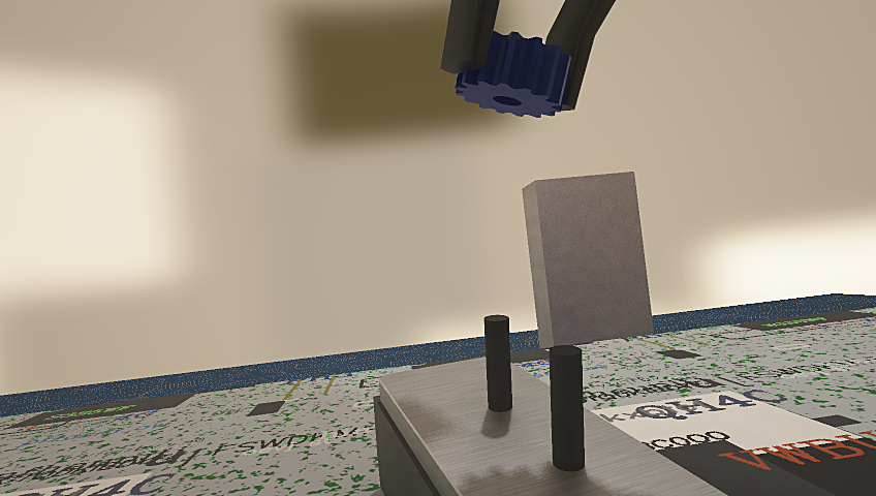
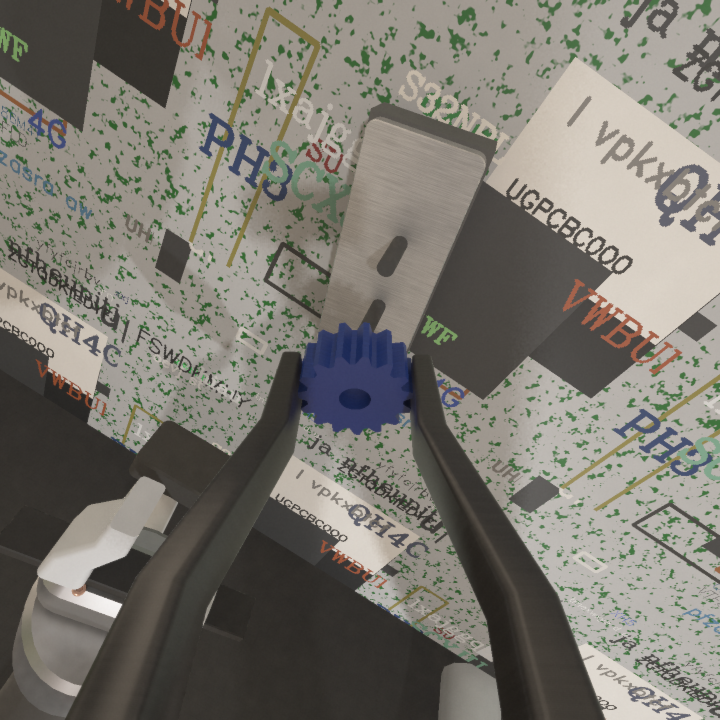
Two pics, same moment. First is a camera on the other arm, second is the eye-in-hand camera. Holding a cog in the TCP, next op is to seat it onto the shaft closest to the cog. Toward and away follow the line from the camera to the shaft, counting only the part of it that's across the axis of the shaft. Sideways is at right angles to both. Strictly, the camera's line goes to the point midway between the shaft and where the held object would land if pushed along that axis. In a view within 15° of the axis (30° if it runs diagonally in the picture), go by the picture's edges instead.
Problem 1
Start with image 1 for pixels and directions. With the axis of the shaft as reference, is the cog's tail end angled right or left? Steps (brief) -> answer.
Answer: Leading end at [507, 101]
10 mm back along its center line: [513, 74]
If it were straight, that would be at [506, 73]
The difference has a component of 7.1 px right
At about 2.73 px/mm, that's 7.1 / 2.73 = 2.6 mm
Its tail end leans asin(2.6 / 10) = 15° that way, so its leading end points left
=> Right
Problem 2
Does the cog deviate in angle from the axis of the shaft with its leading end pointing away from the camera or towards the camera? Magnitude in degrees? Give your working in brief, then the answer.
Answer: Leading end at [507, 101]
10 mm back along its center line: [513, 74]
If it were straight, that would be at [506, 73]
The difference has a component of 0.6 px away from the camera
At about 0.64 px/mm, that's 0.6 / 0.64 = 0.9 mm
Its tail end leans asin(0.9 / 10) = 5° that way, so its leading end points towards the camera
=> Towards, 5 degrees
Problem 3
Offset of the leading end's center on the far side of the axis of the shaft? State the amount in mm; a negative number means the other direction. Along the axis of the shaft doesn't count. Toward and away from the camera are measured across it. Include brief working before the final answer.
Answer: Image 1: leading end at [507, 101], shaft at [496, 317]
Image 2: leading end at [356, 364], shaft at [385, 268]
Let g be the gap along the axis, d the offset away from image 1's camera, and s the offset to the right in image 1
s ≈ 7.4 mm
In image 1 it looks 79.9 mm out along the axis: 0.97 g + 0.25 d = 79.9
In image 2 it looks 35.4 mm out along the axis: 0.46 g - 0.85 d + 0.26 s = 35.4
Solving: g = 81.2 mm, d = 4.6 mm
=> 4.6
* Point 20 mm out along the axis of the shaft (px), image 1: [494, 266]
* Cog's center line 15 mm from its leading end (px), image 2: [355, 394]
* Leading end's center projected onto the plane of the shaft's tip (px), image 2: [401, 272]
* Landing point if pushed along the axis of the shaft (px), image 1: [515, 314]
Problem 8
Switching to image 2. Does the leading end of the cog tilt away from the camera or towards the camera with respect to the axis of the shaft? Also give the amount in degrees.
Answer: 0 degrees
